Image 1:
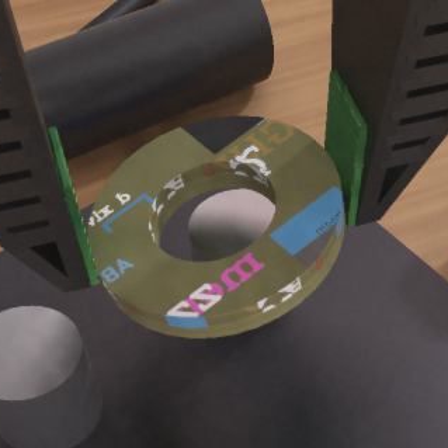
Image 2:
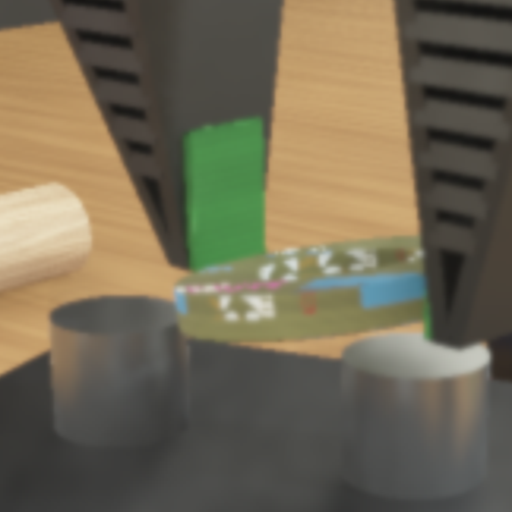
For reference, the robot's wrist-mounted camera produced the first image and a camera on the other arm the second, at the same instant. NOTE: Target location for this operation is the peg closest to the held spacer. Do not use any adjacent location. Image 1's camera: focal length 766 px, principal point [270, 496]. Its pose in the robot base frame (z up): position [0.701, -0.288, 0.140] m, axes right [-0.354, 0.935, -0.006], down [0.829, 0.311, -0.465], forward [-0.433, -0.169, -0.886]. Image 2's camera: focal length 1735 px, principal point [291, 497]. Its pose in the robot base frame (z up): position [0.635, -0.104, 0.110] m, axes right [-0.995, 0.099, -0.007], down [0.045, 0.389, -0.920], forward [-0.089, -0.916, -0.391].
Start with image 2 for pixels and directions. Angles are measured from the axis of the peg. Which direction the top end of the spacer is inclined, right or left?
It is inclined to the left.

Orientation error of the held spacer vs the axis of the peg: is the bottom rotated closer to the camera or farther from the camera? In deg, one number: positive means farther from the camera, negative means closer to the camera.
-7

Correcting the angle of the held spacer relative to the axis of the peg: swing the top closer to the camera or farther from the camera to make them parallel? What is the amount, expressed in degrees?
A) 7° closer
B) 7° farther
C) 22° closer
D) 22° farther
A

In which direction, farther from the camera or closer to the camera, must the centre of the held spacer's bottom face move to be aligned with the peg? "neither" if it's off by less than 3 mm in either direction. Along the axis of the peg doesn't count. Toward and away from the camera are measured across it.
neither

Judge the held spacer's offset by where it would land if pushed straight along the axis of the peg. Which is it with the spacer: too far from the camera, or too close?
Too close to the camera, 2 mm.
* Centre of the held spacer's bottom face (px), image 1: [219, 235]
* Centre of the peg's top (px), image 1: [241, 226]
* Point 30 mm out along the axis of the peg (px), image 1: [234, 81]
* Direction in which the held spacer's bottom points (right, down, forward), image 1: [0.17, 0.41, 0.90]
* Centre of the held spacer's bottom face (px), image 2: [340, 306]
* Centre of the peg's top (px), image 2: [415, 354]
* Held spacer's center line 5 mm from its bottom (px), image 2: [335, 271]
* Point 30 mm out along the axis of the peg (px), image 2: [420, 144]
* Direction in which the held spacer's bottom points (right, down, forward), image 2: [0.13, 0.95, 0.27]
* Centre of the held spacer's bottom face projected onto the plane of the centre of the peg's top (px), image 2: [340, 358]
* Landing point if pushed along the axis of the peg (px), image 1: [222, 265]

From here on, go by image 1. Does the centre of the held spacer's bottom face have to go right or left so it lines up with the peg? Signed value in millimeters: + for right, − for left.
4
